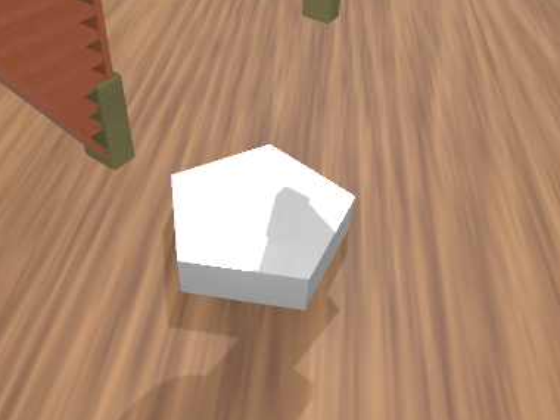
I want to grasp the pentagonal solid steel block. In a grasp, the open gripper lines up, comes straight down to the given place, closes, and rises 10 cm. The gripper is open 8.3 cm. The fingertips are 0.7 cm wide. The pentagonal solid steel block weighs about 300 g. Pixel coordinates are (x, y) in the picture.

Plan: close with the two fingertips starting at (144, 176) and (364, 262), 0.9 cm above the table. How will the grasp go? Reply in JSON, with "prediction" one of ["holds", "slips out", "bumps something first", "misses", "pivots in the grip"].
{"prediction": "holds"}
